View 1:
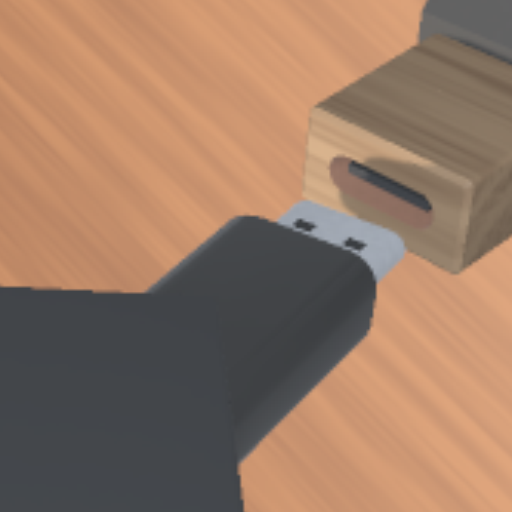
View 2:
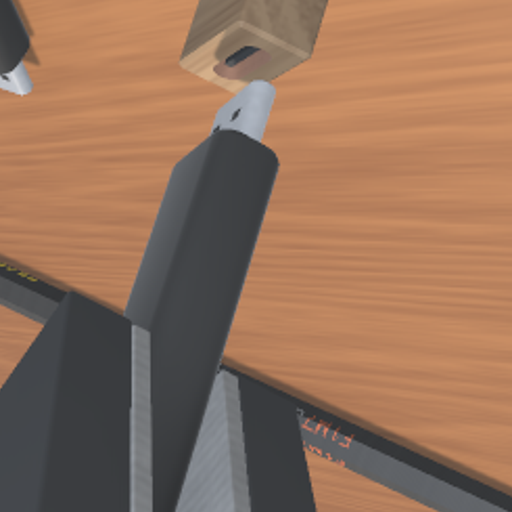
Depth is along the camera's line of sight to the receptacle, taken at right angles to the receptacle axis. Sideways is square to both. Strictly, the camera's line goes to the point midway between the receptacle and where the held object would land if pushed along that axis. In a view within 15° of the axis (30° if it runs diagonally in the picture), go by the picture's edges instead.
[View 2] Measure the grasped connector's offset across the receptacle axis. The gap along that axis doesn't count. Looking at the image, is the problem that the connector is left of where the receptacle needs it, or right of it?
It's right of it.
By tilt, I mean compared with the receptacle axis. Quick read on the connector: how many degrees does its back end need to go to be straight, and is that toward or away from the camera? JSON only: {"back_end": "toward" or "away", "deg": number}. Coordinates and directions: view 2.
{"back_end": "away", "deg": 11}
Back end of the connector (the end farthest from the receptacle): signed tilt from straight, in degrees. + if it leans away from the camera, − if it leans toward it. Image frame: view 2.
-11°
